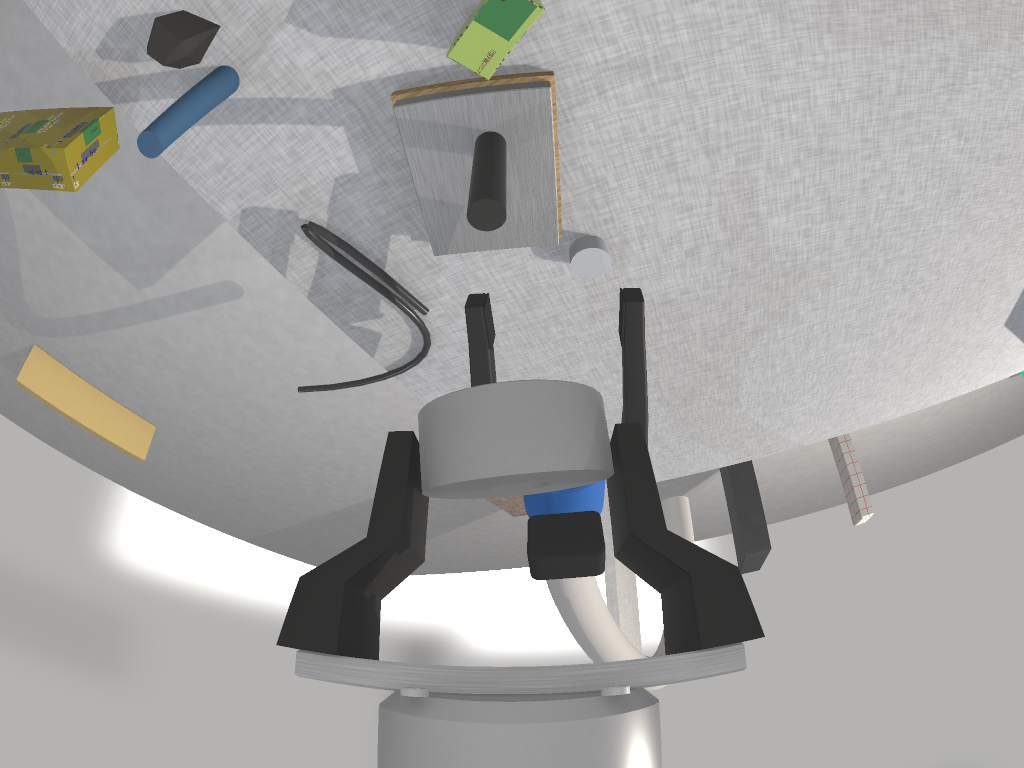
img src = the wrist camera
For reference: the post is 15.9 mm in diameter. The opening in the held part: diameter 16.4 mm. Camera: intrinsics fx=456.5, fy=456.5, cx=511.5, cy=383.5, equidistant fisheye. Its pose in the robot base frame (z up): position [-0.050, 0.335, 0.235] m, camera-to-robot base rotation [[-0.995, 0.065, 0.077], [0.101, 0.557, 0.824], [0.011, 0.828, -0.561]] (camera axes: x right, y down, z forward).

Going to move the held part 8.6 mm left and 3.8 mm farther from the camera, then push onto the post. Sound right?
No. Swing the held part's tail end 5.7° left and 14.6° closer to the camera, pivoting on its leading end. Then make that move, and guide it straight on.
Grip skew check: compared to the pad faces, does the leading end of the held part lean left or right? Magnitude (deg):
Left, 4.3°
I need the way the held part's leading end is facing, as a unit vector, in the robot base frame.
[0.06, -0.26, -0.96]
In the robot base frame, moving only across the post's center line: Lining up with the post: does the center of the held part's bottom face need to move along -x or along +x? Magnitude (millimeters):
+x, 9.0 mm
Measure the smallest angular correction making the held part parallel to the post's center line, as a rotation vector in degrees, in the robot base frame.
[15, 4, 0]
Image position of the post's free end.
[486, 215]
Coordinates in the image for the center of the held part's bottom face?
[510, 411]
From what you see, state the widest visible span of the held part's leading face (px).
184 px
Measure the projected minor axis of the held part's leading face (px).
52 px
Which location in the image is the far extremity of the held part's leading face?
[505, 433]
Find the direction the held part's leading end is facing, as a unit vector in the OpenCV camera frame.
[-0.10, -0.94, 0.33]
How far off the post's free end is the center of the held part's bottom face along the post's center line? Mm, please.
91.3 mm
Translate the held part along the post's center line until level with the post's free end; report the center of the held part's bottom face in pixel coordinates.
[508, 208]
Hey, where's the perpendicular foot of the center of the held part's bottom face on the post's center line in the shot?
[477, 418]
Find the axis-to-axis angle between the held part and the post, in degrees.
15.6°
